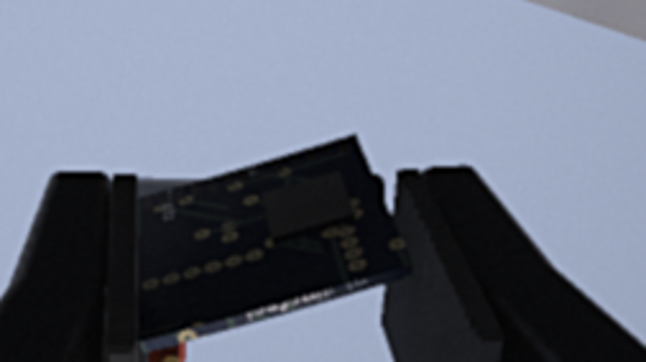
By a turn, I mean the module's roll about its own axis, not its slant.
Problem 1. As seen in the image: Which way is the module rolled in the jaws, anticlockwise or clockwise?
anticlockwise

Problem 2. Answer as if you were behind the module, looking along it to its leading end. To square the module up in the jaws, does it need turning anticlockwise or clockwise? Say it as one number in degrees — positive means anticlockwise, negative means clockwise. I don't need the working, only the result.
-17.7

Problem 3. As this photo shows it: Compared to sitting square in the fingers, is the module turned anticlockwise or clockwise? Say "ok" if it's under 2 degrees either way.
anticlockwise
